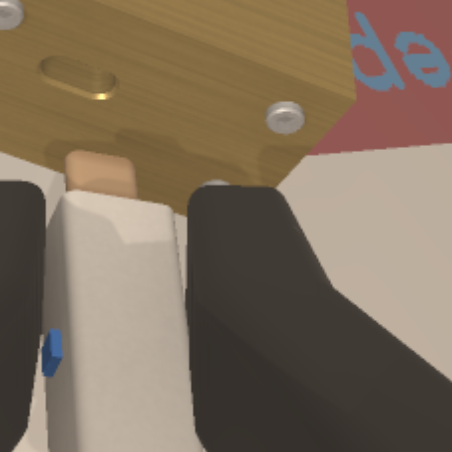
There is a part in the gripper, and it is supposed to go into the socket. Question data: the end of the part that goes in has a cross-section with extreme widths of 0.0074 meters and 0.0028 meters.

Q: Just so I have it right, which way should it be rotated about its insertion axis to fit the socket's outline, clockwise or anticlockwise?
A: Clockwise
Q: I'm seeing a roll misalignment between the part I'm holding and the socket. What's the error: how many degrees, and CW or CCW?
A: 9.2° CCW
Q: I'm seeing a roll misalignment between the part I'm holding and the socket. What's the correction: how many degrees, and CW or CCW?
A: 9.2° CW
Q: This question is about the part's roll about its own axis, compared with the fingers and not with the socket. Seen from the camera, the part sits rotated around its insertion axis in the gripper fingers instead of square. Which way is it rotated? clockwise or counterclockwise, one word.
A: clockwise
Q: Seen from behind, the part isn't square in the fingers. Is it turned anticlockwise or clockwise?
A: clockwise
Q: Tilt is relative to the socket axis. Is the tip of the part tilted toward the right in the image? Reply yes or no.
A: no
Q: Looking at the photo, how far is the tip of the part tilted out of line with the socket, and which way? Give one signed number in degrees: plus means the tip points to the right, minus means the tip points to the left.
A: -5.1°
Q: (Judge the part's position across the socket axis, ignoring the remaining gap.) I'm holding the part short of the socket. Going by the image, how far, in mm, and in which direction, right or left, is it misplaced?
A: 2.5 mm, right
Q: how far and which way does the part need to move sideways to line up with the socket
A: 2.5 mm left
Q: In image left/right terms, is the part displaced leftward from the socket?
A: No
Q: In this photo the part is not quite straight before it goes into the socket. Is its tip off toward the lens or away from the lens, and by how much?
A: Away from the lens, 2.0°
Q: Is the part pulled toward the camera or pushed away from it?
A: pulled
